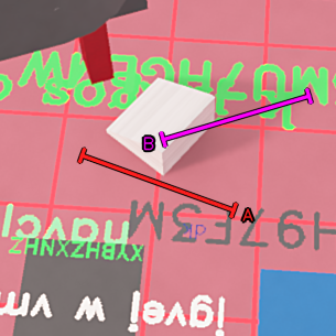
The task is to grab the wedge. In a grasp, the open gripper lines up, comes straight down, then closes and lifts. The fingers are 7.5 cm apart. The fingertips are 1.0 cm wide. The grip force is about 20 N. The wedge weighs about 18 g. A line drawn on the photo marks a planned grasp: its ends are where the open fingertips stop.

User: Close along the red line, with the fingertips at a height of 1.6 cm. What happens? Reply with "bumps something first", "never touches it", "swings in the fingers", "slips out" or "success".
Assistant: never touches it
